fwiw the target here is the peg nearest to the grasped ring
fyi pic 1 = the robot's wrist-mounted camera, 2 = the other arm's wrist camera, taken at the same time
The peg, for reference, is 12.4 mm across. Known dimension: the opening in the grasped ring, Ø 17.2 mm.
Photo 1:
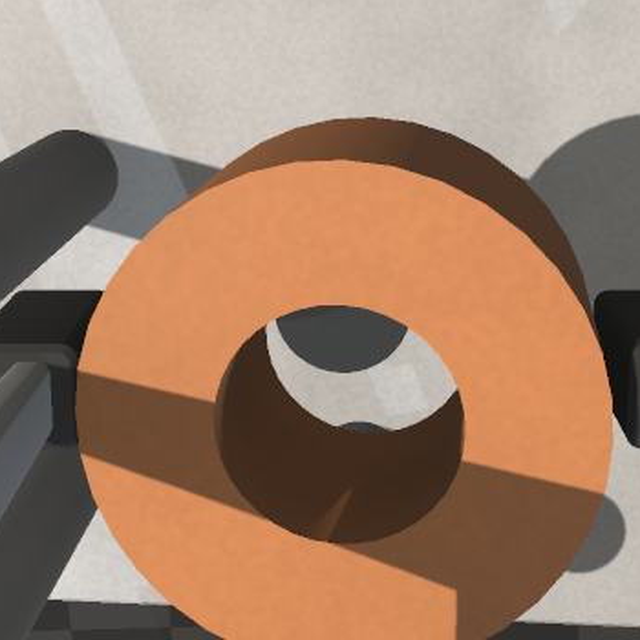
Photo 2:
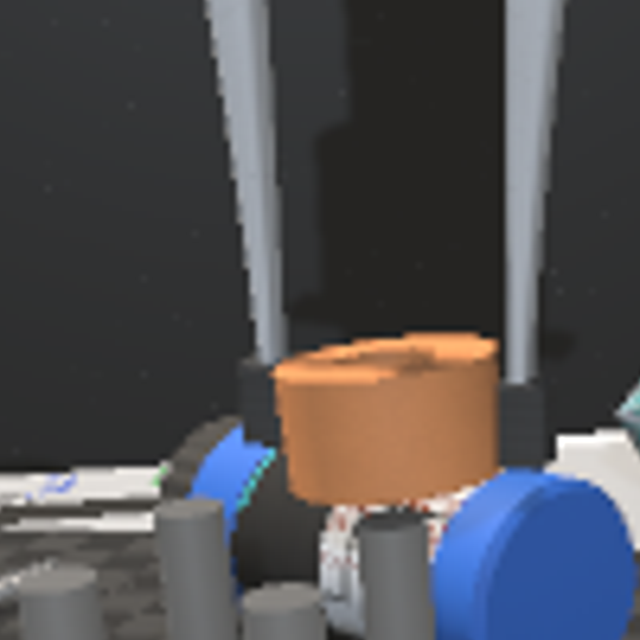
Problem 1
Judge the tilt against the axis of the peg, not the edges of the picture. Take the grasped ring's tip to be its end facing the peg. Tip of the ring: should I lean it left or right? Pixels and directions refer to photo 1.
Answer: Left.

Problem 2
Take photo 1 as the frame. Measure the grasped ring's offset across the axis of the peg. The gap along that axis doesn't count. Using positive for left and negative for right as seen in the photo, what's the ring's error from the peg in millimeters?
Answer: -2.6 mm
